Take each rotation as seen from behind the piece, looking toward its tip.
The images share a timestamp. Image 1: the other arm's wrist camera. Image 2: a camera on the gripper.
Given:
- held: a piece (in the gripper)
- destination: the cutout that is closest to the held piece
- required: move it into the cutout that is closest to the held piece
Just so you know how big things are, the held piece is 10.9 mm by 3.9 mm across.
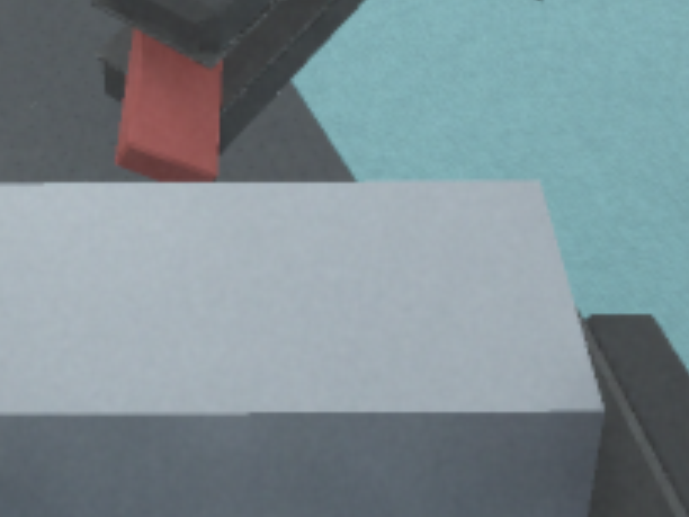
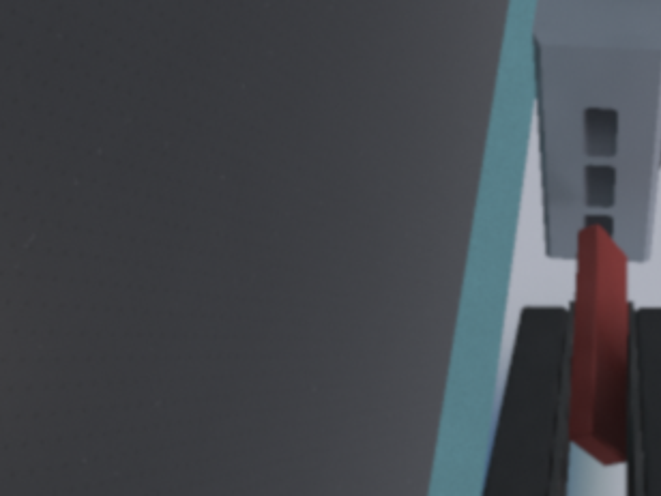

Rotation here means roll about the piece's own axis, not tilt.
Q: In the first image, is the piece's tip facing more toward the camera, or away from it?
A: toward

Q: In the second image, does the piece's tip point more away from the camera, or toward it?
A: away

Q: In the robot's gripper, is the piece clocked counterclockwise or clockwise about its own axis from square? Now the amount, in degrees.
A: 27° counterclockwise
